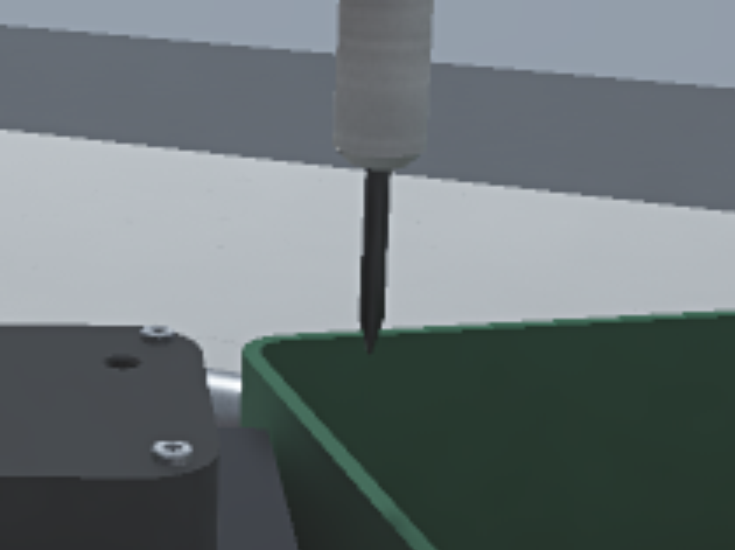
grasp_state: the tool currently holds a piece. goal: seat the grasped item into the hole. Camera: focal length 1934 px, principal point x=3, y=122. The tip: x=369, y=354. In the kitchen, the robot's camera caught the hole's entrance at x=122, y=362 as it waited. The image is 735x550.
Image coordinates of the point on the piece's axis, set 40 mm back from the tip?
x=384, y=32
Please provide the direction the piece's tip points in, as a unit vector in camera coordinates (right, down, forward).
[0.00, 0.98, 0.22]
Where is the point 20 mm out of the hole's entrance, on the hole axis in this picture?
x=124, y=206
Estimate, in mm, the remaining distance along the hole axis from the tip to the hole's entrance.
2 mm
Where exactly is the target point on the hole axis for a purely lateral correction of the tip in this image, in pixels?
x=122, y=345
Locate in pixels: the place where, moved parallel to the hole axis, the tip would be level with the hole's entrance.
x=369, y=370
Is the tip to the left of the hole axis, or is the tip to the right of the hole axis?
Right
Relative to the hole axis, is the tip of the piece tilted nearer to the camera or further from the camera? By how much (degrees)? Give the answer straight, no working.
0.0°
